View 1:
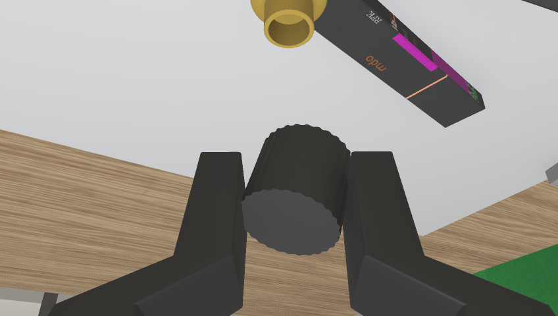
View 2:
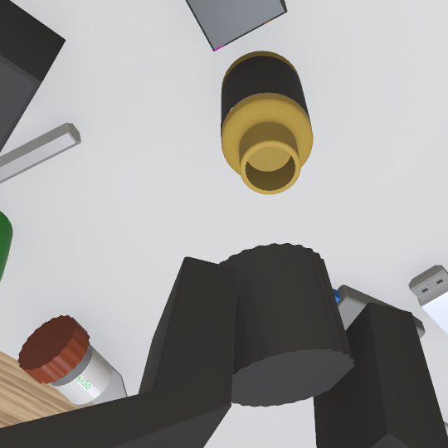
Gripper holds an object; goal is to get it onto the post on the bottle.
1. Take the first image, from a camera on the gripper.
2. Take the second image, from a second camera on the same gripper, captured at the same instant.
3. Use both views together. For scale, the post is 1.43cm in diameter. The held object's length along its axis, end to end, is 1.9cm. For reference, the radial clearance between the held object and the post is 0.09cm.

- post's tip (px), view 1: [288, 30]
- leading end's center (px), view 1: [306, 159]
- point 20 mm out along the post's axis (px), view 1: [289, 84]
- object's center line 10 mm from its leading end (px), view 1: [297, 190]
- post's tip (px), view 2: [270, 169]
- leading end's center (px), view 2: [265, 280]
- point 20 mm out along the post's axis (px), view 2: [276, 218]
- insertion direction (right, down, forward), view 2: [-0.05, -0.67, 0.74]
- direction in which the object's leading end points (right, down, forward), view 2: [-0.19, -0.84, 0.51]
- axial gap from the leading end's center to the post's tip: 42.3 mm
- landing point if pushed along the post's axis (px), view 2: [255, 160]
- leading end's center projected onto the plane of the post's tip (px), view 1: [303, 32]
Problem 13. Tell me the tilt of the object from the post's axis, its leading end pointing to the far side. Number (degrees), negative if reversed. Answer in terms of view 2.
-18
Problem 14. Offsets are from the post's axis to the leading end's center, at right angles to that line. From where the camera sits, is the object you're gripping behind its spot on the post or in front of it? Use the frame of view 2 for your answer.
In front
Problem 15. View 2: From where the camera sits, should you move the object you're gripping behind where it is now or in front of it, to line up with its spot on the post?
Behind
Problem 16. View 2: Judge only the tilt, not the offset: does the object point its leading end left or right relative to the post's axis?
left
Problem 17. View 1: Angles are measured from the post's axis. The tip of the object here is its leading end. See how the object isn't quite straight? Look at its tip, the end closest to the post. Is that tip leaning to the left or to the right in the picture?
Right
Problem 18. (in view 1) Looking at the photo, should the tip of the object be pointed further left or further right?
It should be pointed further left.
